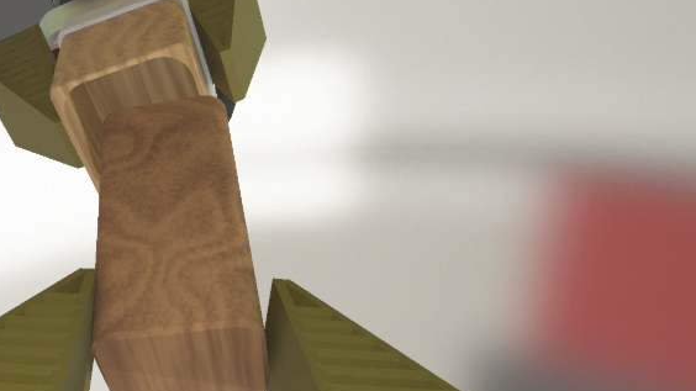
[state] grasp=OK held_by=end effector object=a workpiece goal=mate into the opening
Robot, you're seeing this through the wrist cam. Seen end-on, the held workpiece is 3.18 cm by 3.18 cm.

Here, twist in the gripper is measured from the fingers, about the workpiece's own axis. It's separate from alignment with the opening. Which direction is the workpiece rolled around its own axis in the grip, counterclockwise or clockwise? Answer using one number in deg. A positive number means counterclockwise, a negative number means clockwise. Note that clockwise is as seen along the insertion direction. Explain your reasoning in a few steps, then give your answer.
Across its tip, its midline runs from (115, 157) to (226, 139)
Square in the fingers, that would run from (114, 148) to (226, 148)
So it's rolled about 12° counterclockwise
Answer: +12
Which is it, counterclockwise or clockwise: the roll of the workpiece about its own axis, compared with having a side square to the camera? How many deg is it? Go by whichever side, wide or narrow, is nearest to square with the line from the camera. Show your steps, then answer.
Across its tip, its midline runs from (115, 157) to (226, 139)
Square to the camera, that would run from (114, 152) to (226, 144)
So it's rolled about 6° counterclockwise
Answer: Counterclockwise, 6°
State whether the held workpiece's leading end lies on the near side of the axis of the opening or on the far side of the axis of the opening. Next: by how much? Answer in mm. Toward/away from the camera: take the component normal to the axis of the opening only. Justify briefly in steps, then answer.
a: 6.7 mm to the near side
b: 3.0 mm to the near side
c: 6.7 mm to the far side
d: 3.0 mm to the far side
Tip at (170, 148), opening at (140, 128)
Gap along the axis ≈ 17.0 mm
Pushed straight in, it lands at (167, 117)
Its miss has a component of 9.1 px to the near side
Scale that way ≈ 3.04 px/mm
Offset = 9.1 / 3.04 = 3.0 mm
Answer: b
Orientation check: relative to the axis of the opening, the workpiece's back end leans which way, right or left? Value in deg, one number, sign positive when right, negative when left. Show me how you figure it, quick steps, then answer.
Tip at (170, 148)
50 mm back along its center line: (180, 300)
If it were straight, that would be at (181, 276)
The difference has a component of 2.4 px left
At about 4.81 px/mm, that's 2.4 / 4.81 = 0.5 mm
Its back end leans asin(0.5 / 50) = 1° that way, so its tip points right
Answer: -1
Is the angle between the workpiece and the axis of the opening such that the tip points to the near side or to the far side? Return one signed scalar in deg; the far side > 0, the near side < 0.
-8
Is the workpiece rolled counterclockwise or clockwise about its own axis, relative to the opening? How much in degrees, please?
Clockwise, 9°
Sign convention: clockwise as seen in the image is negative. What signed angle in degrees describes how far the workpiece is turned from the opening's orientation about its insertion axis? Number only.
-9
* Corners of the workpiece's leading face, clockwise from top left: (102, 113), (220, 93), (231, 180), (127, 196)
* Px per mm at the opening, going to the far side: 3.0
